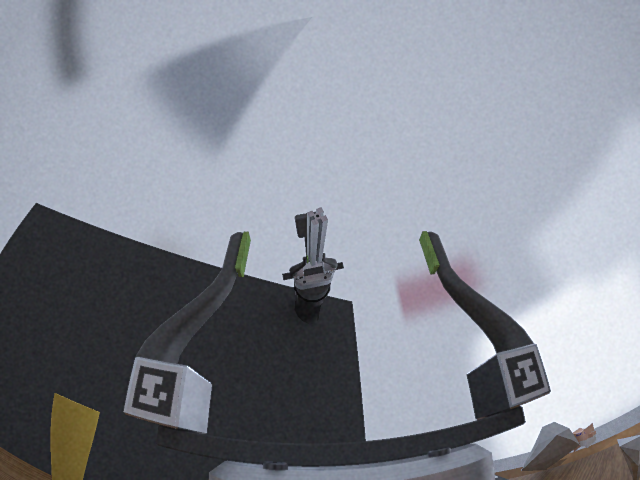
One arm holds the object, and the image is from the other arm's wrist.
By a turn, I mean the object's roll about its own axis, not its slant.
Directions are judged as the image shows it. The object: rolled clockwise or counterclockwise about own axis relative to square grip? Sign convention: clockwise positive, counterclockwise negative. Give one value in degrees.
-12
